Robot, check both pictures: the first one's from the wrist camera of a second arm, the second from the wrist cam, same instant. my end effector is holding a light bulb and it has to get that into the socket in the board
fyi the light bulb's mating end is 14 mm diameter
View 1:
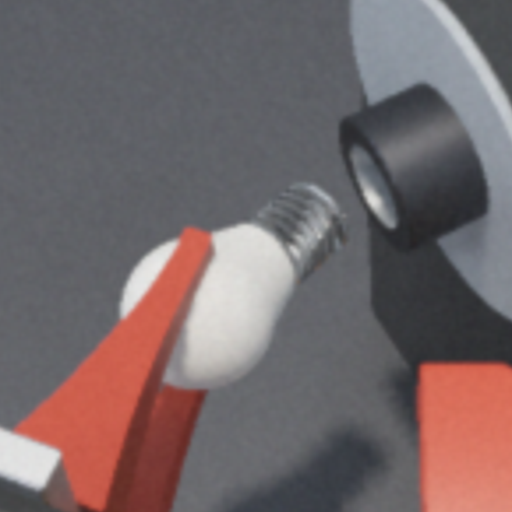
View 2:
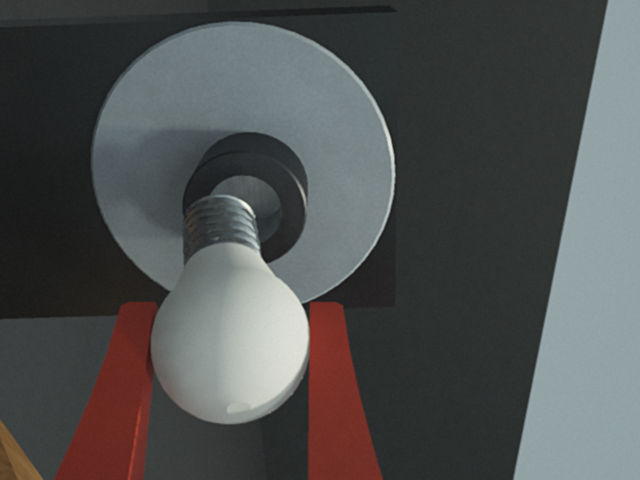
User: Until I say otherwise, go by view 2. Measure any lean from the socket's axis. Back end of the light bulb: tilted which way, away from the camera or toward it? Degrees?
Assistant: Away from the camera, 15°
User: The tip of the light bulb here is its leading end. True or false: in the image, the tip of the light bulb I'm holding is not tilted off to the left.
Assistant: False
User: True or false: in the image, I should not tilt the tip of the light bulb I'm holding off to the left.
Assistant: True
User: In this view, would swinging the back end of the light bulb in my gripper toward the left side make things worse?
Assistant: No
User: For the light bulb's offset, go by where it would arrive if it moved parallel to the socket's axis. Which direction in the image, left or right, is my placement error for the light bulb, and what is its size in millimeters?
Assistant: Left, 4.2 mm
